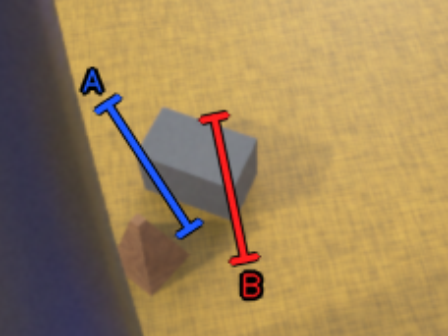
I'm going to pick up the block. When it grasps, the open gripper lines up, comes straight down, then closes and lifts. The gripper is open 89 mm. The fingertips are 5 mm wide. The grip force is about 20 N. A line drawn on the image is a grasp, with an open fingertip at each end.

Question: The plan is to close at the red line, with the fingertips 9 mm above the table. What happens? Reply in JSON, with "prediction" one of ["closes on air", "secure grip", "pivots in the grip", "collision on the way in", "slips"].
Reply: {"prediction": "secure grip"}
